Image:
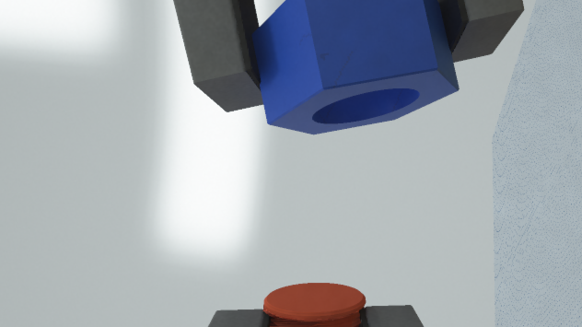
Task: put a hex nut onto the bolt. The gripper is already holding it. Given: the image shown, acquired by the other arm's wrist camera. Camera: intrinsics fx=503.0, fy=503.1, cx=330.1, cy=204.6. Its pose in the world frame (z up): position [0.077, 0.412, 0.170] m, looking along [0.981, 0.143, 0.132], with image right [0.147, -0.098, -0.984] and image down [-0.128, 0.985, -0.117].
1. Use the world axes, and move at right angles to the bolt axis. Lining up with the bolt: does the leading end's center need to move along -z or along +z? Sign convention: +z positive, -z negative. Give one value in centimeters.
0.9
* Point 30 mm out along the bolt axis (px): (311, 135)
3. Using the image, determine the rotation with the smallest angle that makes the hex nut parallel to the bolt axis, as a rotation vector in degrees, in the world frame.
[12, -1, -9]
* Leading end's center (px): (365, 107)
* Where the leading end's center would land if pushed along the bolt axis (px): (366, 289)
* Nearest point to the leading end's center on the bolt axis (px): (311, 107)
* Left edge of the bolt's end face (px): (266, 296)
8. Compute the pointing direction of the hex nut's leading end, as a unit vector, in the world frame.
[-0.16, 0.93, -0.32]
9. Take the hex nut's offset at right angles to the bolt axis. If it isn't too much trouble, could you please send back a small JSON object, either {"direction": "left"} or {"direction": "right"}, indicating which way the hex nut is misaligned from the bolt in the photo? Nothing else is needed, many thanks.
{"direction": "right"}
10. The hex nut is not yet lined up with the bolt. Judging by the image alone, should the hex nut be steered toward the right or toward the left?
Toward the left
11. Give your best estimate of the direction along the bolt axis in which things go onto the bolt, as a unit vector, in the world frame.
[0.00, 0.99, -0.11]
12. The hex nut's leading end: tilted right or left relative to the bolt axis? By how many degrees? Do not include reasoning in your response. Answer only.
11 degrees right
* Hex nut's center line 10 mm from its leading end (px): (354, 56)
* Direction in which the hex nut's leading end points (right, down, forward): [0.20, 0.98, -0.06]
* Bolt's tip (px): (314, 296)
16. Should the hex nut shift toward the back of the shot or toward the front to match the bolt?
Toward the front
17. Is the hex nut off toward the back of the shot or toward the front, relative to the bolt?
Toward the back
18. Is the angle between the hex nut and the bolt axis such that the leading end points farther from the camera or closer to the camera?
Closer
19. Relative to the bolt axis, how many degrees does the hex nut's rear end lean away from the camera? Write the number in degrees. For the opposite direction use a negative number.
11
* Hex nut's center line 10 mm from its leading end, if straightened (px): (365, 52)
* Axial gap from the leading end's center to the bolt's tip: 3.5 cm
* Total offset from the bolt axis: 1.1 cm
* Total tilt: 15 degrees
